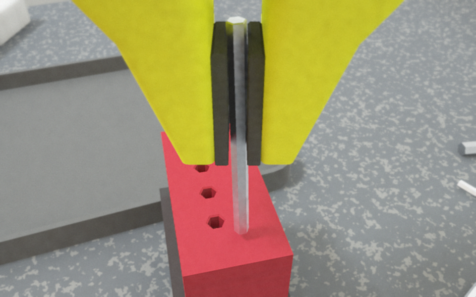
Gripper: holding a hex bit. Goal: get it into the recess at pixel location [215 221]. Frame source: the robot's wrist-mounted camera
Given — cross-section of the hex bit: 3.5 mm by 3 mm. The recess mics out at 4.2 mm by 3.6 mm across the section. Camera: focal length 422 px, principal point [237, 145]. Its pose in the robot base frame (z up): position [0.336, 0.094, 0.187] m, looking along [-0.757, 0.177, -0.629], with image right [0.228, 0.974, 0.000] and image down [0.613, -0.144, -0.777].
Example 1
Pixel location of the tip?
[241, 229]
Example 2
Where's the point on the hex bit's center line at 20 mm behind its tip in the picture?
[239, 162]
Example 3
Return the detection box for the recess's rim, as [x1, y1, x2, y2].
[207, 215, 224, 227]
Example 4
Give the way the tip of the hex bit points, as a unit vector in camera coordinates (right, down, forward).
[0.02, 0.80, 0.61]
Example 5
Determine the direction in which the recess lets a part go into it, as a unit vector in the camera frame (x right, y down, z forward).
[0.00, 0.78, 0.63]
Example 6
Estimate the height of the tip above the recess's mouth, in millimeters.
2.3
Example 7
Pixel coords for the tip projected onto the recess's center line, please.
[215, 215]
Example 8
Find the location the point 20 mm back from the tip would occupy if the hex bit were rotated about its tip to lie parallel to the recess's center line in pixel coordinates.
[242, 164]
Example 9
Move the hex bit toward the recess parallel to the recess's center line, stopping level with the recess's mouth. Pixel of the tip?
[241, 236]
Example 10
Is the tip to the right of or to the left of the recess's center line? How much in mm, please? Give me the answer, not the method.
5.9 mm right
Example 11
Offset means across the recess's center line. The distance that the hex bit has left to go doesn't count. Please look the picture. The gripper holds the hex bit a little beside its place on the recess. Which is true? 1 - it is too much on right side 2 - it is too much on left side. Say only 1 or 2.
1
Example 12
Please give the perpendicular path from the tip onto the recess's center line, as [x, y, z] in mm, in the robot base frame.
[-5.7, -4.9, 0.0]
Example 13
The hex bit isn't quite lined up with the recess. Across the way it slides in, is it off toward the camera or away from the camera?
toward
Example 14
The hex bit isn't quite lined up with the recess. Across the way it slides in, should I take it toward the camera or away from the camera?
away
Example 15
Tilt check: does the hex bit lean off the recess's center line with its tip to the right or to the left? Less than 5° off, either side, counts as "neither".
neither
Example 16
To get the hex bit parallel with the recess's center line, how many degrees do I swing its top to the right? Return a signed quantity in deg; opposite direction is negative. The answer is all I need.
+1
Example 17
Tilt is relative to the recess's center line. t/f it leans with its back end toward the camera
false
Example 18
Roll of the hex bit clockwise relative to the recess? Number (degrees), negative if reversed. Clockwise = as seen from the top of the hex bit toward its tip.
-1
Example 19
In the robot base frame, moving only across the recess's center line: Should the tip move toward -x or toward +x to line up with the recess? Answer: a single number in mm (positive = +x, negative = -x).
-5.7
